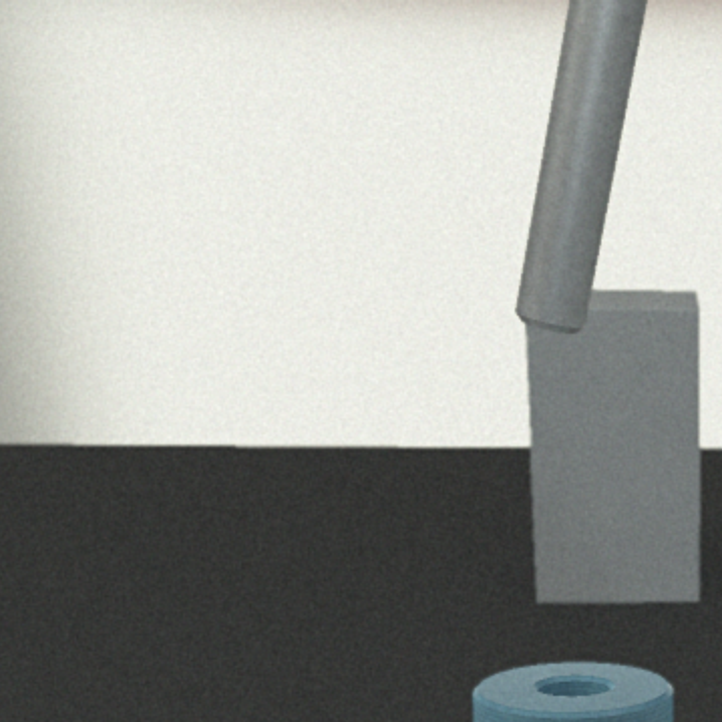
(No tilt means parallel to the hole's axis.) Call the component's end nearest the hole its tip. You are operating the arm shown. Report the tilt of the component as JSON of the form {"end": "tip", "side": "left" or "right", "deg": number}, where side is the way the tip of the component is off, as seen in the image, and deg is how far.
{"end": "tip", "side": "left", "deg": 11}
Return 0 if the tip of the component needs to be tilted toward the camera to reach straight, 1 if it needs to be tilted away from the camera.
0
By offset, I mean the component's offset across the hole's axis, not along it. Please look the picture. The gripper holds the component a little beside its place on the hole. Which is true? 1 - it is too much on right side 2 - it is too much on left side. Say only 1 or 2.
2
